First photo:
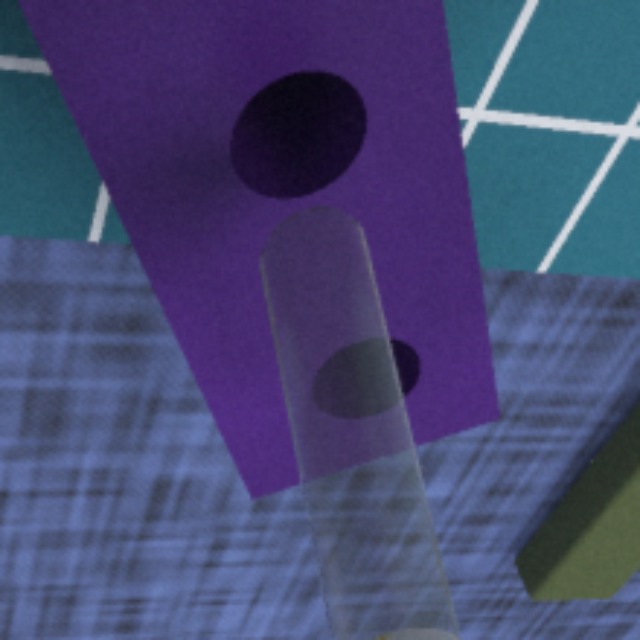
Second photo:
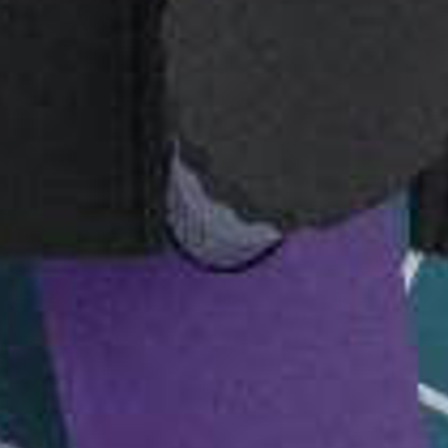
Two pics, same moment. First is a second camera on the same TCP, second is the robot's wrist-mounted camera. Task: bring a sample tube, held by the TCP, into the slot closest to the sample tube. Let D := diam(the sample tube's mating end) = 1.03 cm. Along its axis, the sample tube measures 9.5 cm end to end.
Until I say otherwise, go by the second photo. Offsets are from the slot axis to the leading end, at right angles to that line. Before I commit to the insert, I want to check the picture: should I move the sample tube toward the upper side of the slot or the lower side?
Move it toward the upper side in the picture.
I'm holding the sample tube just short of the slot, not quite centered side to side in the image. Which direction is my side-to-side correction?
Rightward.
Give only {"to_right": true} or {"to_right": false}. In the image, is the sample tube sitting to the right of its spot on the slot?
{"to_right": false}
